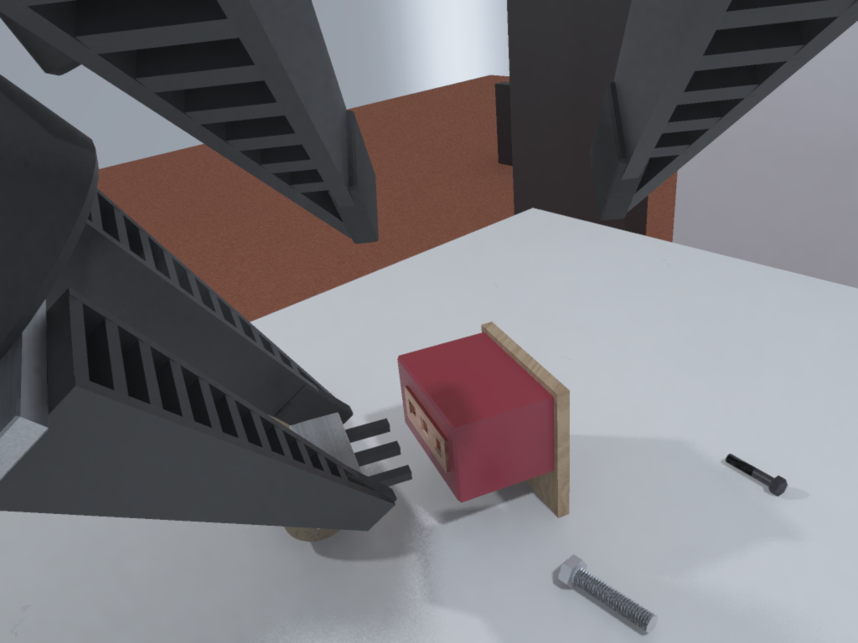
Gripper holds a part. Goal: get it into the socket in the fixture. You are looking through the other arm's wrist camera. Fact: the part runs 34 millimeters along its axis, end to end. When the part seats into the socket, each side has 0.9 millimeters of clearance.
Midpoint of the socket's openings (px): x=424, y=427
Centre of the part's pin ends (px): x=399, y=447
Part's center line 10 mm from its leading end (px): x=371, y=455
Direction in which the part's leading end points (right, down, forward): [0.94, -0.23, 0.26]
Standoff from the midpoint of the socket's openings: 11.4 mm
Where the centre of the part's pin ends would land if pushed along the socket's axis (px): x=429, y=438
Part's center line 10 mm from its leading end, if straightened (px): x=372, y=456

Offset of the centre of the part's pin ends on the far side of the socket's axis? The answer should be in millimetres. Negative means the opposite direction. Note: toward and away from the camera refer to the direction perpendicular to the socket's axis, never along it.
-1.9

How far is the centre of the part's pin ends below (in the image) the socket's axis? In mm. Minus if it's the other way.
+4.1

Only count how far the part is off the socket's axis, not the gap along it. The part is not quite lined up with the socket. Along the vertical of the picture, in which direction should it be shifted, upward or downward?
Upward

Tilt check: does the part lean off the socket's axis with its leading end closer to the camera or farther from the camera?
Closer

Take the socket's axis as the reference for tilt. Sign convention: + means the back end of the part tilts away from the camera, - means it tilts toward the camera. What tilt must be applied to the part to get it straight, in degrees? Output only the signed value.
-2

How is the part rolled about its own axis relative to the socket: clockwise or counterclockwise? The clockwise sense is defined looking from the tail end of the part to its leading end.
Clockwise

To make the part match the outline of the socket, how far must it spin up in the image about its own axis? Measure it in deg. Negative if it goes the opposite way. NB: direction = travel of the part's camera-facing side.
+10
